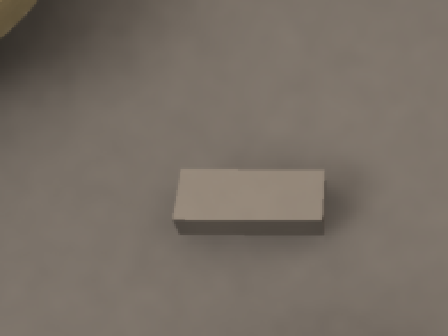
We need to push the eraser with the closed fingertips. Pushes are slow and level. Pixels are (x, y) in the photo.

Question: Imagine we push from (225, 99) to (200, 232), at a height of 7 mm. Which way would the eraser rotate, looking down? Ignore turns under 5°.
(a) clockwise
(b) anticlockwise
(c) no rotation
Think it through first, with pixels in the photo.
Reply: In the photo, it goes mostly down.
The center of mass is at (252, 202).
The push's line passes left of the center of mass.
Pushing down, left of the center of mass, turns it counterclockwise.
Answer: b
